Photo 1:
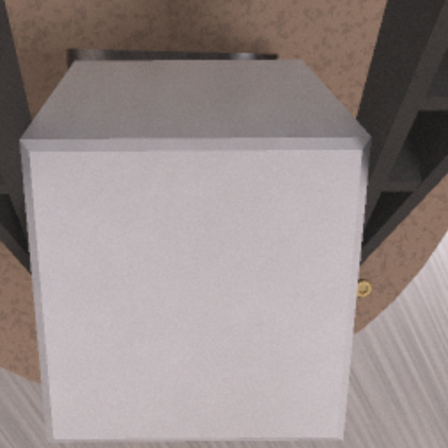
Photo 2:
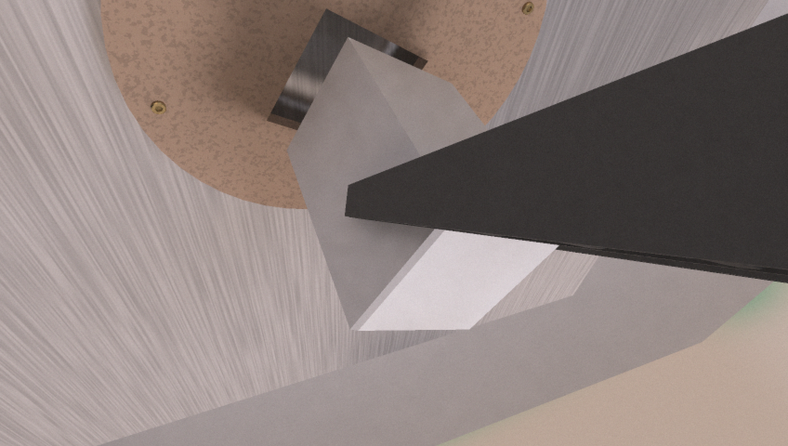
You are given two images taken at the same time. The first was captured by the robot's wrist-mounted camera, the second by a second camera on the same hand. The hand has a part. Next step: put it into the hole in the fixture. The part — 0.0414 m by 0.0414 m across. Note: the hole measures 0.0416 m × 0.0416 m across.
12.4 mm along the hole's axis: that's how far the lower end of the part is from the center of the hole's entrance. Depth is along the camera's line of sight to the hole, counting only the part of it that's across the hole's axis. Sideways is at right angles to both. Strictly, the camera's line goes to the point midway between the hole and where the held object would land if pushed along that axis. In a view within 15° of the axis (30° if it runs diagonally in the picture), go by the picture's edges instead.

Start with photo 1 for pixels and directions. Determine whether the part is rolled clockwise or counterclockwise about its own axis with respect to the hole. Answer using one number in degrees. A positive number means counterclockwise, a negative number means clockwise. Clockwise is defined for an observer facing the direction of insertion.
2

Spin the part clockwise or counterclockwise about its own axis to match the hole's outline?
Clockwise

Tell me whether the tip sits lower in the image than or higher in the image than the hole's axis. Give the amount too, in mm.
Higher, 0.2 mm

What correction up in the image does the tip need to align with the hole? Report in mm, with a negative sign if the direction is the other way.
-0.2
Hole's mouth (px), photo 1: [170, 158]
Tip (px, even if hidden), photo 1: [188, 172]
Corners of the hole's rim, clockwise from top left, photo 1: [66, 48], [278, 54], [264, 257], [73, 253]
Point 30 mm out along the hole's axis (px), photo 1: [169, 197]
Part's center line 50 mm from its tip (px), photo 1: [192, 255]
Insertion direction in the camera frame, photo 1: [0.00, -0.48, 0.88]
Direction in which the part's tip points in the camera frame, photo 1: [-0.01, -0.49, 0.87]
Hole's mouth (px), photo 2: [348, 90]
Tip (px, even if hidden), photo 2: [369, 114]
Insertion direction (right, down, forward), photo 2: [-0.36, -0.72, 0.60]
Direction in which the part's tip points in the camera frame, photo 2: [-0.36, -0.72, 0.59]
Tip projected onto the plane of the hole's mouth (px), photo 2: [357, 93]
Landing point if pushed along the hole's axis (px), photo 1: [187, 158]

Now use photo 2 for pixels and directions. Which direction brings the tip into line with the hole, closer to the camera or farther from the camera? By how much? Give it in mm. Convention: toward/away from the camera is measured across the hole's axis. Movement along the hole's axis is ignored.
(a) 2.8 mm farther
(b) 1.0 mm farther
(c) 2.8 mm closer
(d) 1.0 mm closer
c

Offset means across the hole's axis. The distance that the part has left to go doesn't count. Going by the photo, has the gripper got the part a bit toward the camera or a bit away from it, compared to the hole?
A bit away from the camera, 2.8 mm.

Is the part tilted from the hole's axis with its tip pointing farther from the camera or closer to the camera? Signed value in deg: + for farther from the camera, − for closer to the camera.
0
